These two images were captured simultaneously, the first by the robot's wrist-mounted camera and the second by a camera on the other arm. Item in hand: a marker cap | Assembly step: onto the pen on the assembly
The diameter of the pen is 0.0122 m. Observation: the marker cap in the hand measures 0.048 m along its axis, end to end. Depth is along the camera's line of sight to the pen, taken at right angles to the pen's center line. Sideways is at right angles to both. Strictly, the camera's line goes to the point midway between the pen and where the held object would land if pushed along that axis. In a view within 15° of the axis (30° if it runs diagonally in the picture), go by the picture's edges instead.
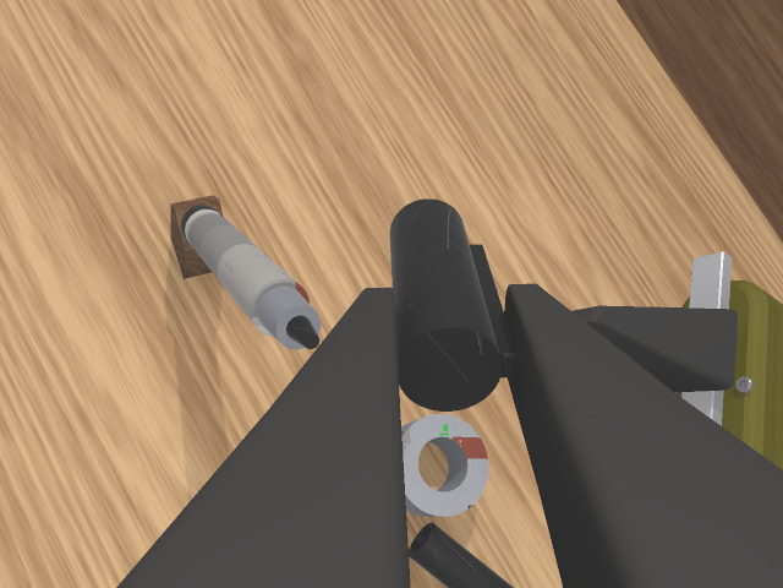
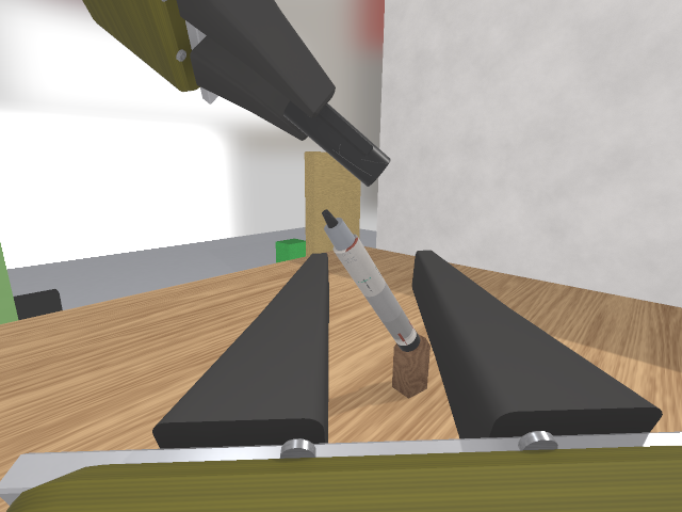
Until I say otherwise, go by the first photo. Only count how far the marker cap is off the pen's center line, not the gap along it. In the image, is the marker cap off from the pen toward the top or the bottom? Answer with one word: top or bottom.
top
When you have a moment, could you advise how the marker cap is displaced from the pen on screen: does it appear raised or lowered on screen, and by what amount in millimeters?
Raised, 33.8 mm
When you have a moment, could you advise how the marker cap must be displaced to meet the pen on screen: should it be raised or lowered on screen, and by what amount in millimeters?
Lowered, 33.8 mm
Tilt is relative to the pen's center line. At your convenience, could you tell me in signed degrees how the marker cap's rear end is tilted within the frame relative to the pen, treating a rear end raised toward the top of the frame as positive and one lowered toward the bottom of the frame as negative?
-25°
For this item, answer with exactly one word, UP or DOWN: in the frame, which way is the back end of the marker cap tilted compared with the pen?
DOWN
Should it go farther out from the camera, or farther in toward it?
Farther in toward the camera, 2.8 mm.
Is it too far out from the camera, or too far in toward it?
Too far out from the camera, 2.8 mm.
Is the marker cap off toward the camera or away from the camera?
away from the camera
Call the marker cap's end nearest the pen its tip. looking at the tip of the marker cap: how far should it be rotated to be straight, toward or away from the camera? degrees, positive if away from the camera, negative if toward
-12°
